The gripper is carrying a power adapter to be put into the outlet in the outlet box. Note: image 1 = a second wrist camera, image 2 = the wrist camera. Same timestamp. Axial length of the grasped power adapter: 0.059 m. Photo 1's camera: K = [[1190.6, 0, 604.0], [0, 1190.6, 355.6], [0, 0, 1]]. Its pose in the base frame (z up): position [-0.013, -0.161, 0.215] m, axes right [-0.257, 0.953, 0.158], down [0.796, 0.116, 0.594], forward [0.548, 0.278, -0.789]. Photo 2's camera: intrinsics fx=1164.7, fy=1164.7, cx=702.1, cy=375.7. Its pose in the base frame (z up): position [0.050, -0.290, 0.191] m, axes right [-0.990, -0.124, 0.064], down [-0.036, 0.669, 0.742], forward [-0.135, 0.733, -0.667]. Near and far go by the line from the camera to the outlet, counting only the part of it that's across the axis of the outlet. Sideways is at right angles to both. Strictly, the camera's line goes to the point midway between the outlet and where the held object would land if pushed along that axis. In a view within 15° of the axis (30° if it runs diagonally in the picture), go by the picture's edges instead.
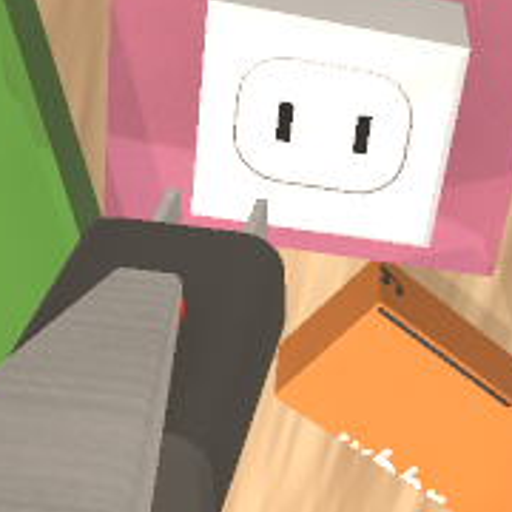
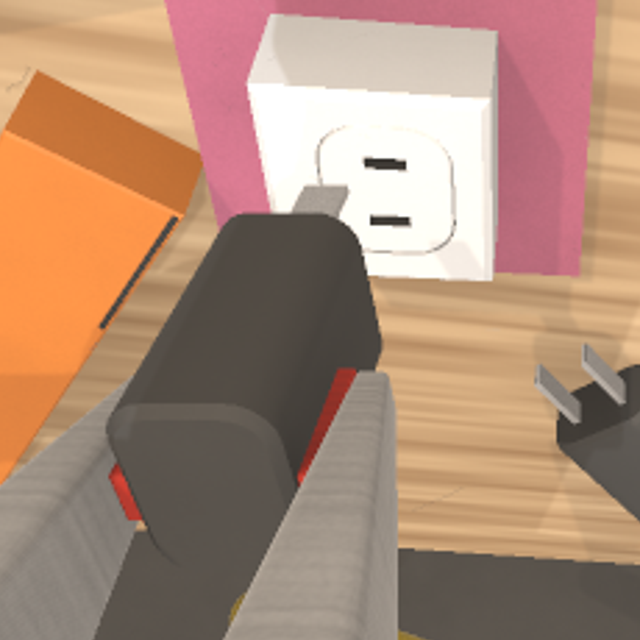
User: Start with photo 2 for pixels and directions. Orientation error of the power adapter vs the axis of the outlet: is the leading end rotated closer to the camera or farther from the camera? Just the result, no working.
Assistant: Farther
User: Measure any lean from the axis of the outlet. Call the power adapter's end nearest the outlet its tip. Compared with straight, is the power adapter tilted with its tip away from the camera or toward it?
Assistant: It's tilted with its tip away from the camera.
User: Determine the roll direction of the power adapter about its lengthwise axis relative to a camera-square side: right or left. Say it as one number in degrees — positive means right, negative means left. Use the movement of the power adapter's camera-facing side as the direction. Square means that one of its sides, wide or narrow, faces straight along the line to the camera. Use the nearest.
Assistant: -30
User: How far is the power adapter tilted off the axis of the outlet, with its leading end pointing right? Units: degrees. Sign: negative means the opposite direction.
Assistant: 6
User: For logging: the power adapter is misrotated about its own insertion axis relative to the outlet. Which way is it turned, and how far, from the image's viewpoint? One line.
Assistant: counterclockwise 7 degrees
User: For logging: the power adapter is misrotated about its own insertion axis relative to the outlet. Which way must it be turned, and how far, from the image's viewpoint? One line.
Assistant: clockwise 7 degrees
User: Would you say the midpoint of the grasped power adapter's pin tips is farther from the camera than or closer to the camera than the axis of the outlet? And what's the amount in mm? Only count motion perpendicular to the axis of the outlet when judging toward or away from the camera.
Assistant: 12.8 mm closer
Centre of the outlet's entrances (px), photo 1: x=323, y=128
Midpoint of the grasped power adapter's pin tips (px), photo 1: x=220, y=209
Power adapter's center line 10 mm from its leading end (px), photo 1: x=202, y=247
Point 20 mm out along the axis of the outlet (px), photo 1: x=320, y=185
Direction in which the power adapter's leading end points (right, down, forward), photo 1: [0.00, -0.64, 0.77]
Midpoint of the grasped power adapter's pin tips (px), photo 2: x=336, y=224
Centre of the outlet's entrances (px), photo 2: x=387, y=193
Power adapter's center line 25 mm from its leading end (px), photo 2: x=291, y=323
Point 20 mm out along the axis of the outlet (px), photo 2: x=373, y=271
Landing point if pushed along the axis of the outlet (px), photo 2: x=358, y=125
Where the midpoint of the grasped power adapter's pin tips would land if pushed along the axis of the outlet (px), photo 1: x=234, y=134
